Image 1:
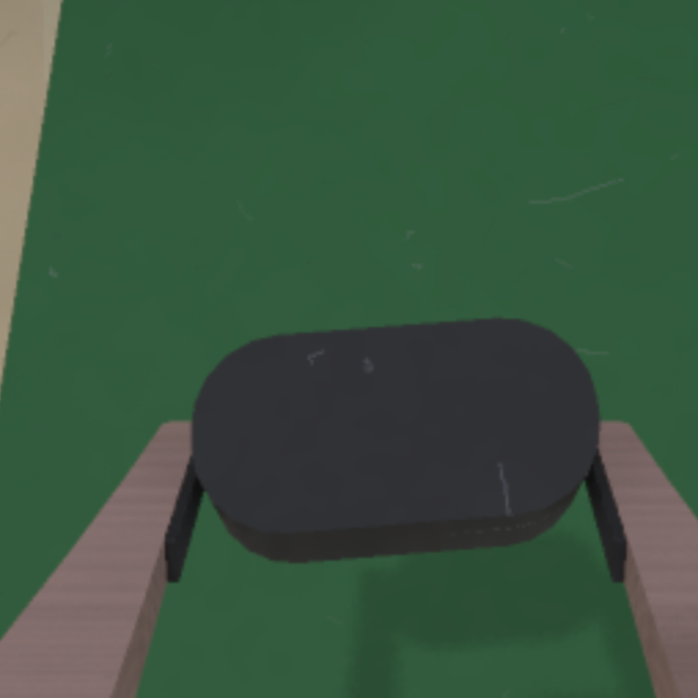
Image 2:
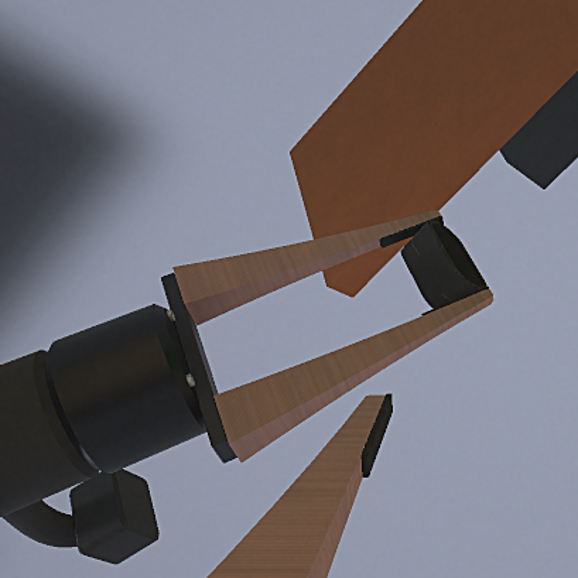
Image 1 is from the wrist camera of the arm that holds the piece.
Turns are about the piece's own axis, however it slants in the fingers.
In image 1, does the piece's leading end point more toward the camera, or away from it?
Away

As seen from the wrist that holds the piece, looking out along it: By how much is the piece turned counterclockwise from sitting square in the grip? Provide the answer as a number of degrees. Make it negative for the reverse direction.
5
